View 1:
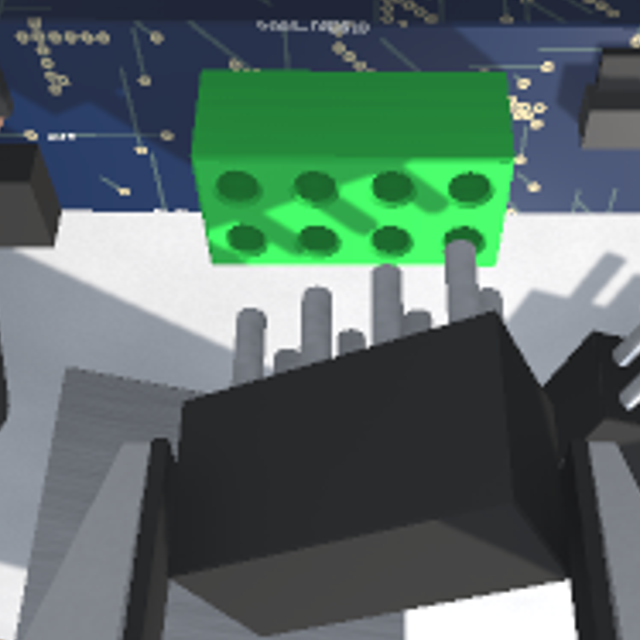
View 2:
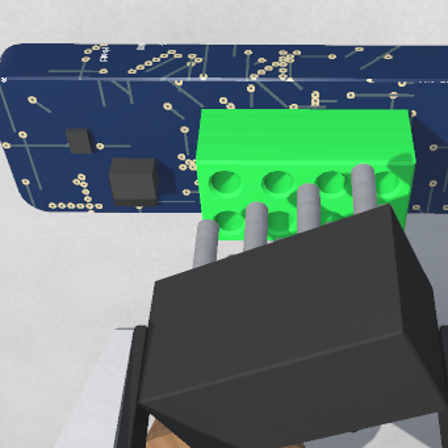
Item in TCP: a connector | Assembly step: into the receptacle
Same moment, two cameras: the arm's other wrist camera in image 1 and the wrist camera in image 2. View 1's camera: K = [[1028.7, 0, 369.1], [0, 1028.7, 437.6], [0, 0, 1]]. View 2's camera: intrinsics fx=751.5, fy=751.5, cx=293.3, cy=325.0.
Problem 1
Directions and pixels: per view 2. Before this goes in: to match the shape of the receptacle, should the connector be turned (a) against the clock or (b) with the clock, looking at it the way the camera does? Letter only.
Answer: b

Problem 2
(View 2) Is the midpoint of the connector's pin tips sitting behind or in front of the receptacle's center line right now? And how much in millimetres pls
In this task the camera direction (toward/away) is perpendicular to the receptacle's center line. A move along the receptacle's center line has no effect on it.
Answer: 4.8 mm in front

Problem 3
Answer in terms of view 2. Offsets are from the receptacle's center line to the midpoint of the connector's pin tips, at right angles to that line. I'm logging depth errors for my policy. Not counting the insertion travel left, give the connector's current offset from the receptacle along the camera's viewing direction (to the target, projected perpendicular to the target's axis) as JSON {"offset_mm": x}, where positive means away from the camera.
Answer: {"offset_mm": -4.8}
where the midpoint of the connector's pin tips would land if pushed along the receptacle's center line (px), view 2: [294, 181]

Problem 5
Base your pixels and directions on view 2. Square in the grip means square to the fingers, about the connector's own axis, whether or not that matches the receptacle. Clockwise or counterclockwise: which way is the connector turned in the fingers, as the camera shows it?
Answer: counterclockwise

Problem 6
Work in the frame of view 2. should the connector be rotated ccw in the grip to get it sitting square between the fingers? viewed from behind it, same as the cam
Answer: no
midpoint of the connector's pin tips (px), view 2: [294, 219]

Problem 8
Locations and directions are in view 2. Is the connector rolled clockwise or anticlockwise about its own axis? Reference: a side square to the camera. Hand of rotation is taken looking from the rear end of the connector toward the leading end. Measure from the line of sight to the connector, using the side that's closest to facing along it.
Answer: anticlockwise
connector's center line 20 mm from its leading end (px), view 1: [369, 469]

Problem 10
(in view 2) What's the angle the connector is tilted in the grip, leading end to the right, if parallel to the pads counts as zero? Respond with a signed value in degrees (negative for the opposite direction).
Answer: 0.4

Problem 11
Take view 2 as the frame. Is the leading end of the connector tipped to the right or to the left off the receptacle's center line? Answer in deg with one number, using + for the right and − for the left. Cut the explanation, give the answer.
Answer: 0.5

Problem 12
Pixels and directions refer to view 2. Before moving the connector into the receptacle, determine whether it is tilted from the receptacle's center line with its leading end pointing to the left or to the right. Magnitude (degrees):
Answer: 0.5° right
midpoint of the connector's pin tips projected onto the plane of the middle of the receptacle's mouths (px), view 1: [368, 247]

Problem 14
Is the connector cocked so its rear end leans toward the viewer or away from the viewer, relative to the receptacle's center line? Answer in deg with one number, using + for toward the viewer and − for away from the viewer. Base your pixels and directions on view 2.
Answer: -0.9
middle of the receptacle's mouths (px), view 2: [304, 204]
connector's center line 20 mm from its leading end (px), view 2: [294, 330]
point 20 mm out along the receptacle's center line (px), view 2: [306, 302]

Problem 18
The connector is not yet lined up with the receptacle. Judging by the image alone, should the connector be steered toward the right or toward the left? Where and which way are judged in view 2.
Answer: Toward the right
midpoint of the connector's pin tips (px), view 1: [368, 307]
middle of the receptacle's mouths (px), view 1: [353, 217]
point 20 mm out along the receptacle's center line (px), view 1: [351, 371]
